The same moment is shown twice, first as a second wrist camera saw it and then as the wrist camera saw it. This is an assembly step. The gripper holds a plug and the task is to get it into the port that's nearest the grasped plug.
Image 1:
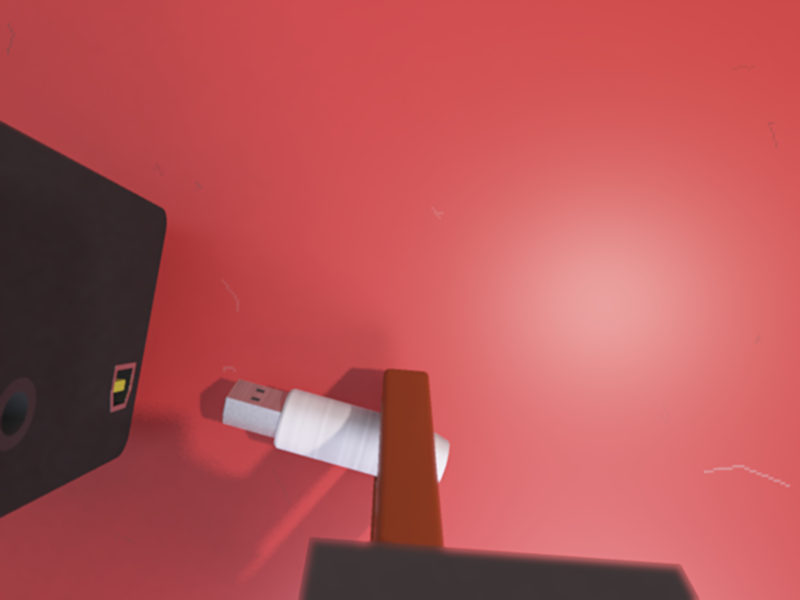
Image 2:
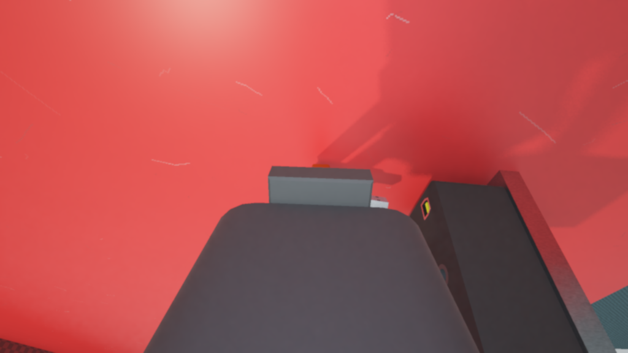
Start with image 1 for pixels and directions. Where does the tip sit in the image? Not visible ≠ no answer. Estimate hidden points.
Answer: (229, 401)
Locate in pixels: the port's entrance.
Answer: (122, 386)
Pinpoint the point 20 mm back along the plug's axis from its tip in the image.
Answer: (319, 427)
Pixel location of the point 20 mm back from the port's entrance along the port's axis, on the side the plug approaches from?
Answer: (214, 401)
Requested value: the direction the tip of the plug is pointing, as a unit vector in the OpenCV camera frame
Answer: [-0.96, -0.28, -0.02]
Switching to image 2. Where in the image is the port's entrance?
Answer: (425, 207)
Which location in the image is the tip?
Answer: (385, 205)
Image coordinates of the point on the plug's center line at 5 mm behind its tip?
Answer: (377, 204)
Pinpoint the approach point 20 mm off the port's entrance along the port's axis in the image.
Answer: (391, 204)
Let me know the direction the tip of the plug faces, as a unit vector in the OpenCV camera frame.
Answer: [0.98, 0.16, 0.13]
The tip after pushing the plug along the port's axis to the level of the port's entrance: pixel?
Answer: (425, 209)
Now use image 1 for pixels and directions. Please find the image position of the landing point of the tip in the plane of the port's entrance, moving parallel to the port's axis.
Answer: (121, 384)
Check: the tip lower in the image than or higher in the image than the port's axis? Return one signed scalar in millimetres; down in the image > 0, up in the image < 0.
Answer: 0
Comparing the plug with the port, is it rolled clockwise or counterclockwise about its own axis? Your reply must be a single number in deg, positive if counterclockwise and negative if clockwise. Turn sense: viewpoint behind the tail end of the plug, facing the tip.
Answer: 24
